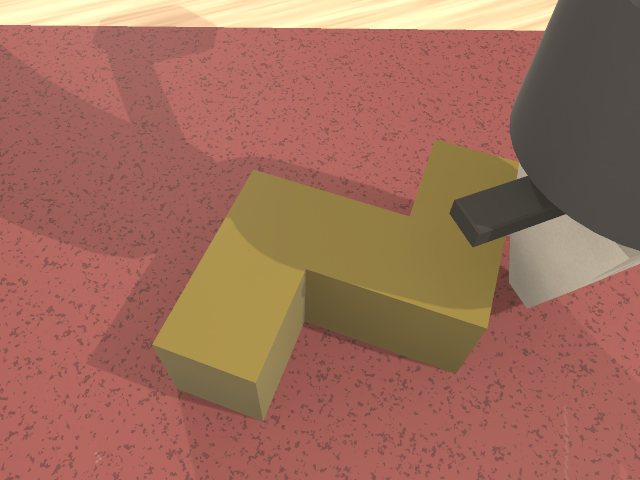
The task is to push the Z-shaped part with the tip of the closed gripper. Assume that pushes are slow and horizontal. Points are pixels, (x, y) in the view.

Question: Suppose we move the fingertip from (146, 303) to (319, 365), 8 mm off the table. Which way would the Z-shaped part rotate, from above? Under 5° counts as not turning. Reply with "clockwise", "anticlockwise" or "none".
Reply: anticlockwise
